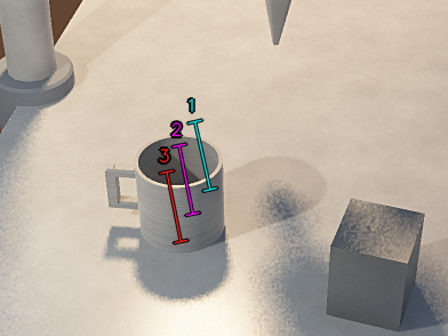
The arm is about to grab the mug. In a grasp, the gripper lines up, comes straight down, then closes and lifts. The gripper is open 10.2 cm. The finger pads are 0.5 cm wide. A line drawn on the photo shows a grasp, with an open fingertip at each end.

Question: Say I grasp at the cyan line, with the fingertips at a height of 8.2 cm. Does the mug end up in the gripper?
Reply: No.
